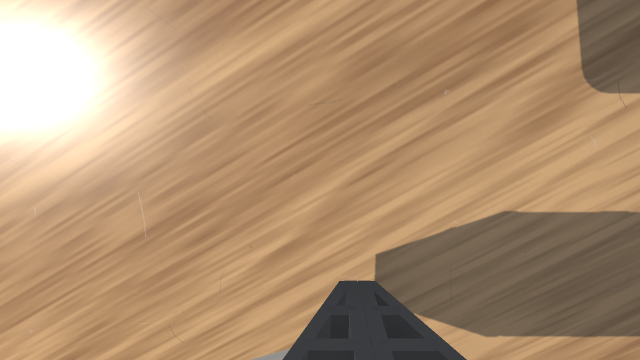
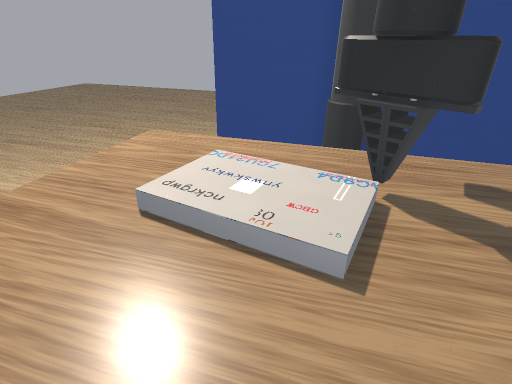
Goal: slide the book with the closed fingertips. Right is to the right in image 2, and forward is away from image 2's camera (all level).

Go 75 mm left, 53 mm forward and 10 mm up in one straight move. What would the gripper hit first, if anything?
Nothing
